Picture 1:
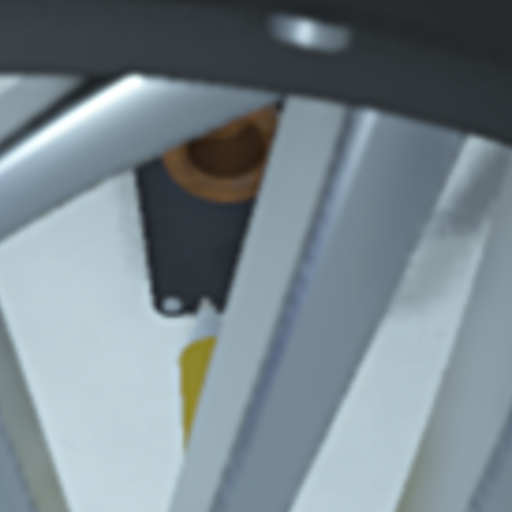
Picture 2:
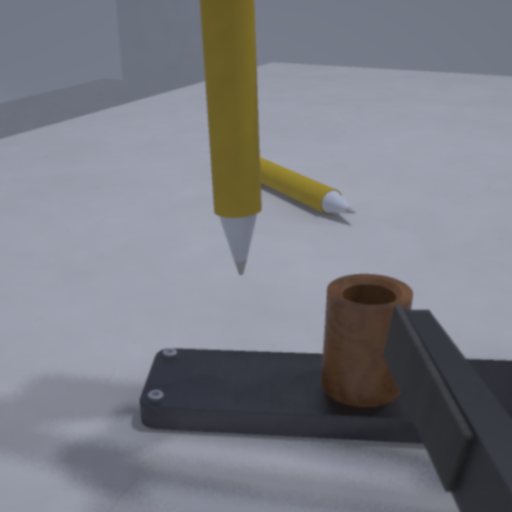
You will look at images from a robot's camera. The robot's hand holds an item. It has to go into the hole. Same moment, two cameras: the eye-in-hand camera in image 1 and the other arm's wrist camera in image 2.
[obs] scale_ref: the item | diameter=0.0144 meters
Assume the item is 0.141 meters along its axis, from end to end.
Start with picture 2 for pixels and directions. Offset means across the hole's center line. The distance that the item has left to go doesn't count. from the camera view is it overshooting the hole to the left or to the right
to the left

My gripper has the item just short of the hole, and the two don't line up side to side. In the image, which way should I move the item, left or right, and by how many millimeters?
Right, 39.0 mm

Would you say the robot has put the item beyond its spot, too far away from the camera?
Yes

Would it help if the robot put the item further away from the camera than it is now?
No

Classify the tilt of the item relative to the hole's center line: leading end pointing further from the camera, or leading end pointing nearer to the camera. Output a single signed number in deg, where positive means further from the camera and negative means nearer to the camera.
-1

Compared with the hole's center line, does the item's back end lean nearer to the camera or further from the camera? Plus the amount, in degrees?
further, 1°

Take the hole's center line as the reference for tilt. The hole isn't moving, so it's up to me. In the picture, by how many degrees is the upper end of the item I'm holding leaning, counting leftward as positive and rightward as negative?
3°
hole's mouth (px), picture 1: (227, 151)
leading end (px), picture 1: (206, 301)
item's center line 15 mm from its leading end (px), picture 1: (210, 343)
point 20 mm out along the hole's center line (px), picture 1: (239, 196)
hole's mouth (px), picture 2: (369, 290)
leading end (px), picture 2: (241, 274)
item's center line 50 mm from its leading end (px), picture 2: (232, 109)
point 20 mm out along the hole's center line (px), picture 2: (375, 227)
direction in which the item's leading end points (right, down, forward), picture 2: [0.09, 0.88, 0.47]
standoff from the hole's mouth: 1.6 mm
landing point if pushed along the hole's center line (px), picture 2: (241, 279)
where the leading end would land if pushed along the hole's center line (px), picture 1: (205, 297)

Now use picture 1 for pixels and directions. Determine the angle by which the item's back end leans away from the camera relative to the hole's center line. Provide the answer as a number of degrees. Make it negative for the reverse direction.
2

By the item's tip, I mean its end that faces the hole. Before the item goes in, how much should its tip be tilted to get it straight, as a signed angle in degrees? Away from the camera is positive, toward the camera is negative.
+2°
